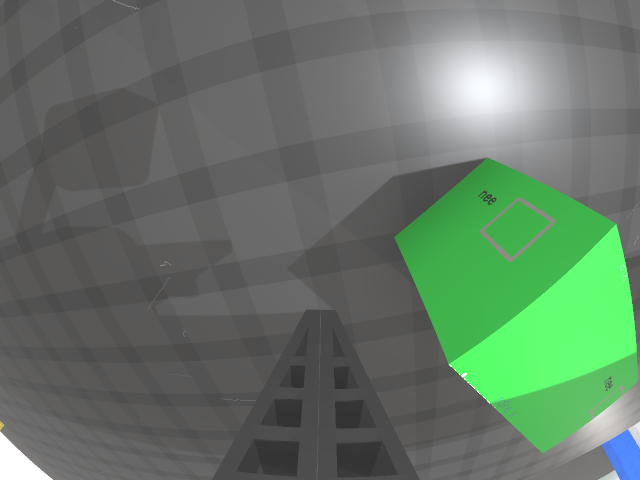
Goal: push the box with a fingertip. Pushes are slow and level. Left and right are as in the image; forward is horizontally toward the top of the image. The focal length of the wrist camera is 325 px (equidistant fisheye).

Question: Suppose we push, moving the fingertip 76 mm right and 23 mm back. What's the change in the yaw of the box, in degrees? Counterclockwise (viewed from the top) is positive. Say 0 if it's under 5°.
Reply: 0

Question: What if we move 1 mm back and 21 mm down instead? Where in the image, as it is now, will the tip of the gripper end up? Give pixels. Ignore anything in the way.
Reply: (321, 279)
